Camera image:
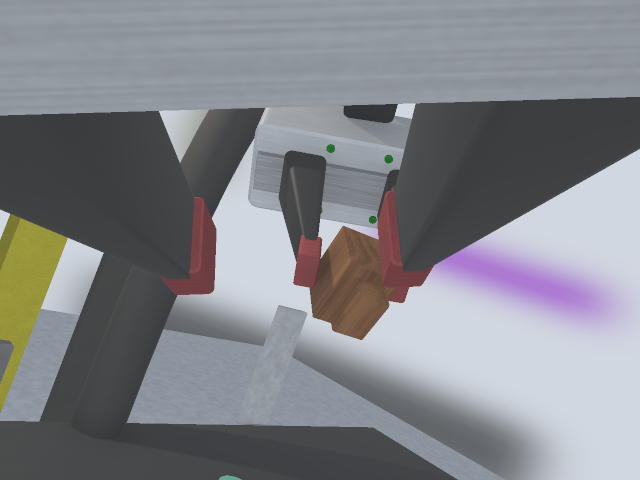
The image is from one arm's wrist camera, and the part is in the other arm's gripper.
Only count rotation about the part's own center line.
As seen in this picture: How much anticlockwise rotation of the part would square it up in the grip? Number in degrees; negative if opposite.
19
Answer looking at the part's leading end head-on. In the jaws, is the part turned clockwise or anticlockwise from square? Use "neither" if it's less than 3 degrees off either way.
Clockwise
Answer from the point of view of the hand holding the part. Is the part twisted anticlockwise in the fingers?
Yes
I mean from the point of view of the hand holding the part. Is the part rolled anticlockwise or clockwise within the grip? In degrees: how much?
Anticlockwise, 19 degrees
